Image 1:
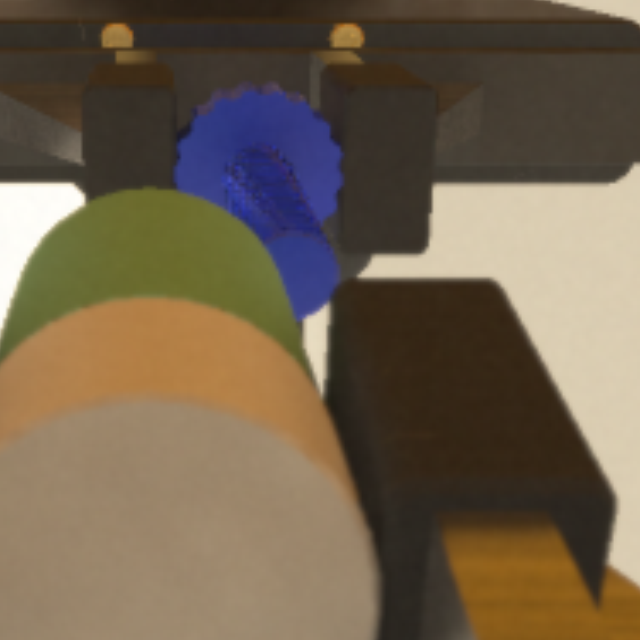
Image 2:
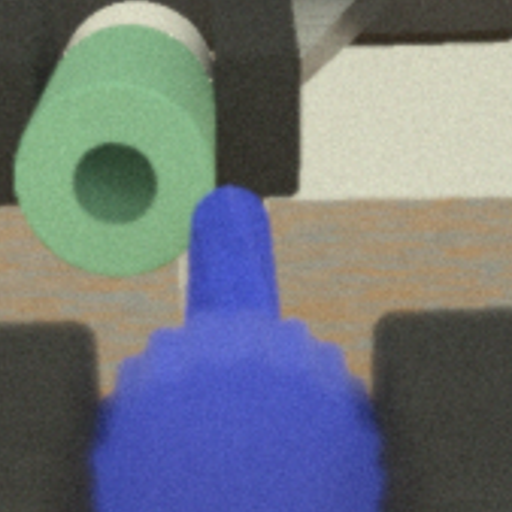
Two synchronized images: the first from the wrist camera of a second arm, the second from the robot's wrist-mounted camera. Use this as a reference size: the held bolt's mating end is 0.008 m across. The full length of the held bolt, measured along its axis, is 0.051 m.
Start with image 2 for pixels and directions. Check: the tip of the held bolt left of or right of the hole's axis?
Right
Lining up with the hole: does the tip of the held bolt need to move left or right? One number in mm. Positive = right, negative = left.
-12
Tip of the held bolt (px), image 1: (293, 277)
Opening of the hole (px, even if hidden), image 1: (149, 324)
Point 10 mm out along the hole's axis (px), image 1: (149, 291)
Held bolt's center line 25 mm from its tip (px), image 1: (270, 212)
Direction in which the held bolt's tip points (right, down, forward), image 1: [0.00, 0.36, -0.93]
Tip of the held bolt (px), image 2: (229, 223)
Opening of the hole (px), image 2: (115, 184)
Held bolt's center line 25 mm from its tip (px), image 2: (233, 327)
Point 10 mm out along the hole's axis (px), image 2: (108, 214)
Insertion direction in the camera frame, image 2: [-0.01, -0.47, 0.88]
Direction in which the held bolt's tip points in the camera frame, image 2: [-0.02, -0.48, 0.88]
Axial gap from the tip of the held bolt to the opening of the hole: 11 mm
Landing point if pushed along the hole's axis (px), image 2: (228, 188)
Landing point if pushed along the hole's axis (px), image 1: (306, 313)
